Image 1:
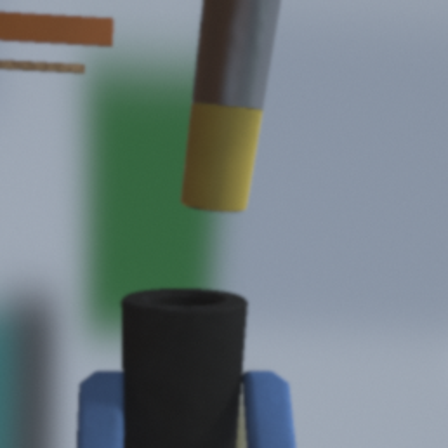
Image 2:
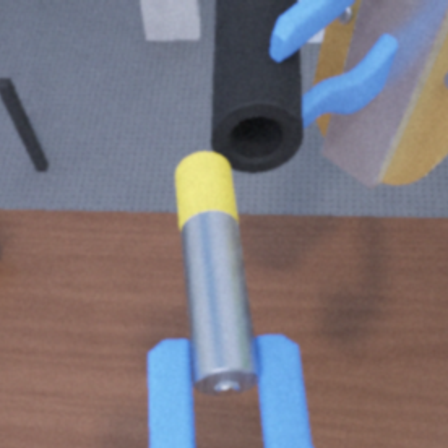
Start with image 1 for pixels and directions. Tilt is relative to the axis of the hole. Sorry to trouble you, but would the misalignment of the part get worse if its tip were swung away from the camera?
Yes
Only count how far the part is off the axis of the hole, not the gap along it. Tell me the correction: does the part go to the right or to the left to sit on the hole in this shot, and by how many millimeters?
To the left, 3.9 millimeters
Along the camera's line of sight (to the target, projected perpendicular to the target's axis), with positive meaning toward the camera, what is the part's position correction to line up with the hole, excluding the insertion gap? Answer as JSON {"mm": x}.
{"mm": 11.0}
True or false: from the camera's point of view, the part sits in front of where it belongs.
False
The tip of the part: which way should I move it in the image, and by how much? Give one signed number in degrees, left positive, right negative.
-5.3°
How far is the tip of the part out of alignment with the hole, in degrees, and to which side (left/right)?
5.3 degrees, left
